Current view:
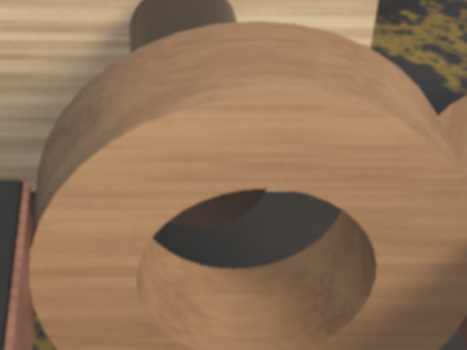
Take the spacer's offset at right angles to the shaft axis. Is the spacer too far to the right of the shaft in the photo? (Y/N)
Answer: Y

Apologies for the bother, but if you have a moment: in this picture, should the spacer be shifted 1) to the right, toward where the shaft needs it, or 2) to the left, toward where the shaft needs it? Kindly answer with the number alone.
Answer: 2

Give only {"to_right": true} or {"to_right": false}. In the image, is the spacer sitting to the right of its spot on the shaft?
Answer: {"to_right": true}

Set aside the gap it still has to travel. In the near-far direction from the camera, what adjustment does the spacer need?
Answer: Move it nearer the camera.

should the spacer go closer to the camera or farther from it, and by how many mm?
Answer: closer to the camera, 1.7 mm

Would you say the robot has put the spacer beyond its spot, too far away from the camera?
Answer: Yes
